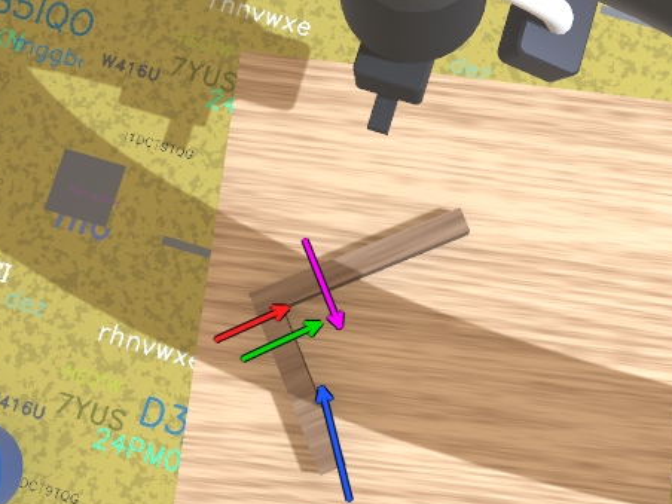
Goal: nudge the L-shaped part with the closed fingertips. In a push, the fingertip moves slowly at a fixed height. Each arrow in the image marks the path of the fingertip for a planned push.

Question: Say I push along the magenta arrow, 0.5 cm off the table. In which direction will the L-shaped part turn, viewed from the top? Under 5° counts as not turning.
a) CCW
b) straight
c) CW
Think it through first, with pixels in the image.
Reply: The push goes from [305, 240] to [339, 326].
In the image, it goes mostly down.
The center of mass is at [335, 317].
The push's line passes through the center of mass.
Pushing down, through the center of mass, slides it with almost no turn.
Answer: b
